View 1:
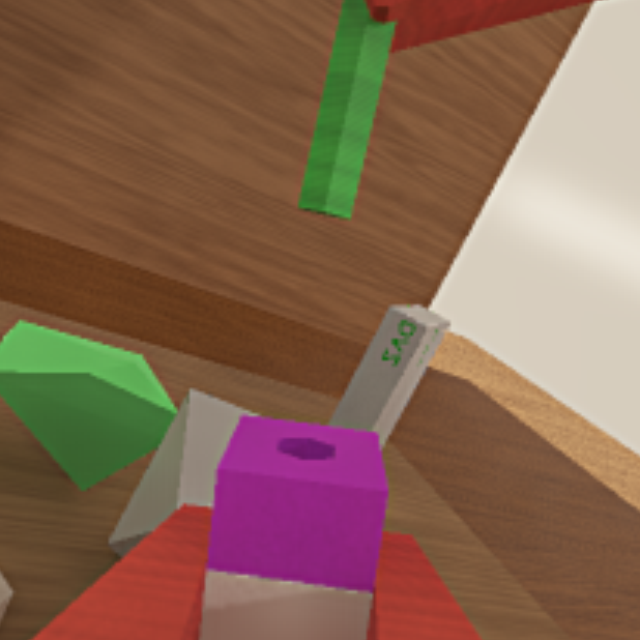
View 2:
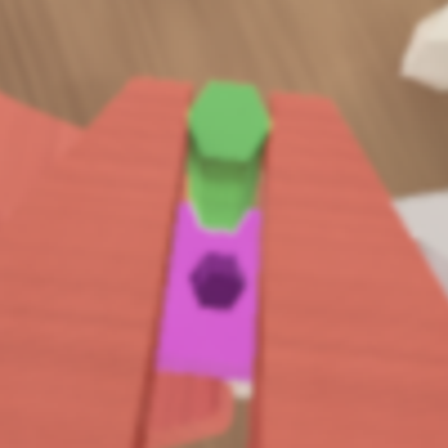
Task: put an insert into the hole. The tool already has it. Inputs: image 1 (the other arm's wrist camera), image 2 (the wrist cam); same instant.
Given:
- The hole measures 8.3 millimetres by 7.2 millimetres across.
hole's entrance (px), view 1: (306, 448)
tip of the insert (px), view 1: (323, 213)
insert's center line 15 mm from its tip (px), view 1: (353, 83)
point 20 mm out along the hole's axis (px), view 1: (326, 289)
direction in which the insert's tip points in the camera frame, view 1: [-0.22, 0.97, 0.13]
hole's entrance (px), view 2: (218, 280)
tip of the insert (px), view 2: (220, 200)
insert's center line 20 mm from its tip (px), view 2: (225, 155)
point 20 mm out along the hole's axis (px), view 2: (212, 236)
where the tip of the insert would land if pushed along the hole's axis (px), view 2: (228, 270)
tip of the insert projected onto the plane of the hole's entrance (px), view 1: (295, 443)

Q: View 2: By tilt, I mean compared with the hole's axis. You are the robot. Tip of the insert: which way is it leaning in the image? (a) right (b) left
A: b

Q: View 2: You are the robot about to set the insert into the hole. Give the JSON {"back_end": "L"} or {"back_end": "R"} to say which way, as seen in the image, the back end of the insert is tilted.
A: {"back_end": "R"}

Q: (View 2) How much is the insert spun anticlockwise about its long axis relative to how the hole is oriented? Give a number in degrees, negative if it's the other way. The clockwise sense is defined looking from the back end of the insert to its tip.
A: 1

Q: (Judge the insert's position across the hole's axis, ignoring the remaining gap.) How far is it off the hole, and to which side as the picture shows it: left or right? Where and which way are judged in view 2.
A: 1.3 mm to the right

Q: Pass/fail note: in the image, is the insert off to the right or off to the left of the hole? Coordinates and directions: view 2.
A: Off to the right

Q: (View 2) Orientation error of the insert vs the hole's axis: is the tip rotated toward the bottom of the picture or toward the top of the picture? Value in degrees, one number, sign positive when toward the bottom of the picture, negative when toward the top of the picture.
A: -6

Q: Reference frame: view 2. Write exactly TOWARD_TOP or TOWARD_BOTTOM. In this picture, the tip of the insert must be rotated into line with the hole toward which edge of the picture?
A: TOWARD_BOTTOM

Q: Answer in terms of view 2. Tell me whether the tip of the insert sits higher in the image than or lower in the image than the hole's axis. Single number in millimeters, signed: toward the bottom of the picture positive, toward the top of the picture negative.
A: -1.3

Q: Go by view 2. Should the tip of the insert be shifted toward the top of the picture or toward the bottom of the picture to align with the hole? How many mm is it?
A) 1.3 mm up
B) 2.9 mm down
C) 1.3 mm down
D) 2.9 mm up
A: C

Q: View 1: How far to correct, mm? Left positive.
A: -1.4 mm

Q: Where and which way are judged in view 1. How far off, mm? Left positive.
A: 1.4 mm
